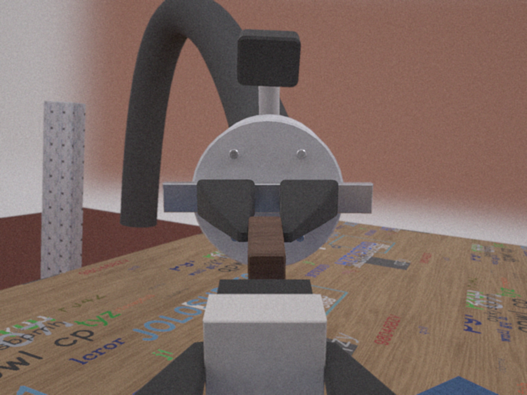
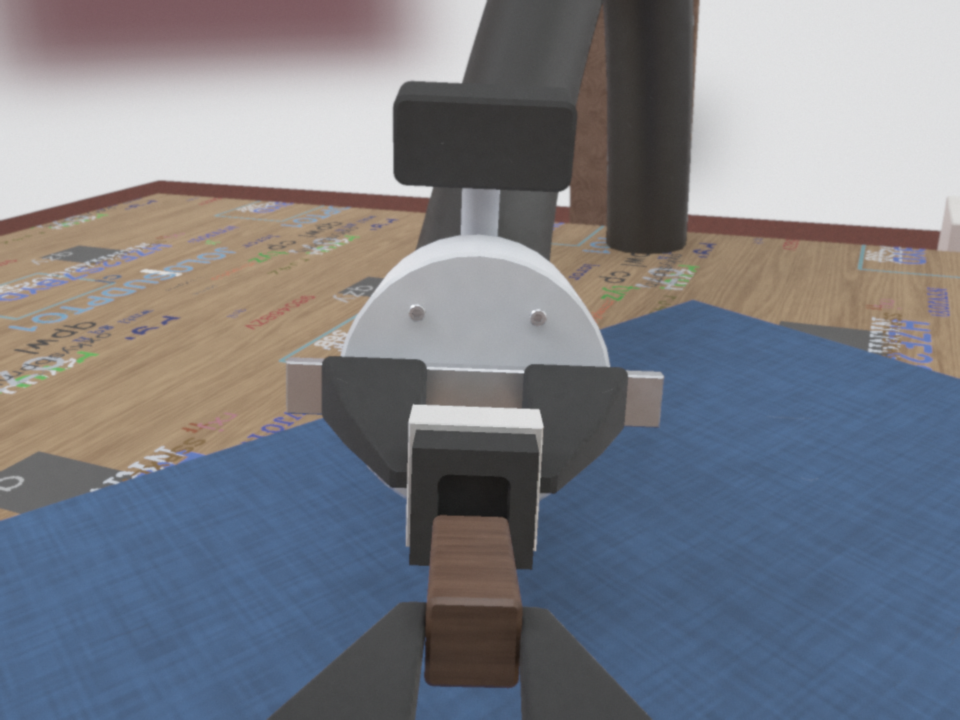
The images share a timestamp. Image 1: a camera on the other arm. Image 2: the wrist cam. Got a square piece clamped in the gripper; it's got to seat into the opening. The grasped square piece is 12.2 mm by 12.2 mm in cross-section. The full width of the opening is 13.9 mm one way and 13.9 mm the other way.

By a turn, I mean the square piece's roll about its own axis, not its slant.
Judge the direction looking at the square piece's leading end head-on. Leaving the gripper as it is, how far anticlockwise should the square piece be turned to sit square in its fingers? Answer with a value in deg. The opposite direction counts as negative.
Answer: 0
